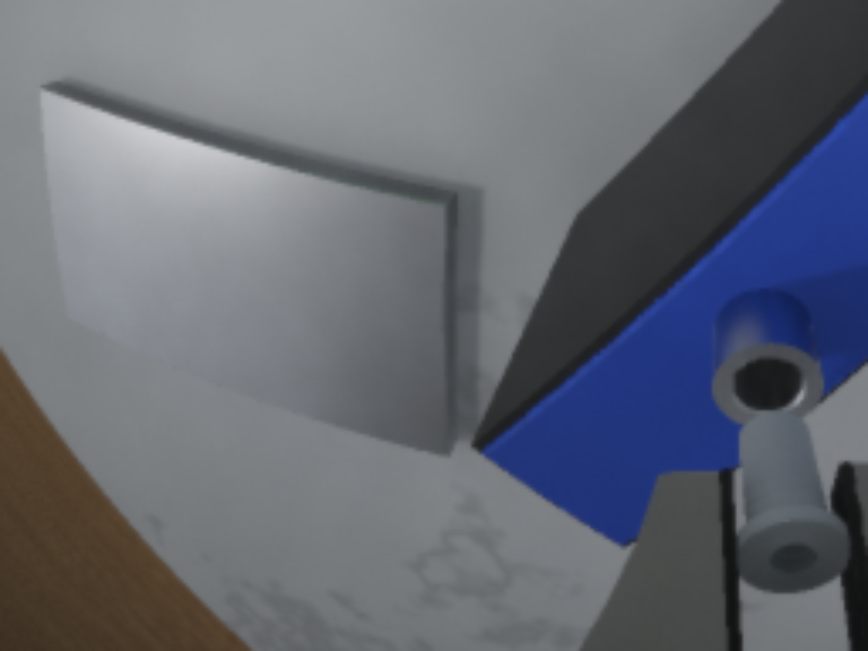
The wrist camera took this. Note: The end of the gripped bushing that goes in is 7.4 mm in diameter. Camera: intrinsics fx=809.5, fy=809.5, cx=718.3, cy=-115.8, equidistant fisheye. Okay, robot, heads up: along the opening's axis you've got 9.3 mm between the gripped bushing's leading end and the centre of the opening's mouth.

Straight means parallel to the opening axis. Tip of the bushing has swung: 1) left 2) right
1
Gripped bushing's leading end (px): (774, 438)
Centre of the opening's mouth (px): (768, 387)
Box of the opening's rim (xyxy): [733, 360, 802, 413]
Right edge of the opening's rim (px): (802, 384)
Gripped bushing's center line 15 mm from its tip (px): (789, 534)
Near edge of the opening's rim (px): (765, 360)
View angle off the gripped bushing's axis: 39°
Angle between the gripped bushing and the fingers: 23°
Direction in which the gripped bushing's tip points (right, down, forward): [-0.03, 0.02, 1.00]
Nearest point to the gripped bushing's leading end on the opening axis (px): (772, 436)
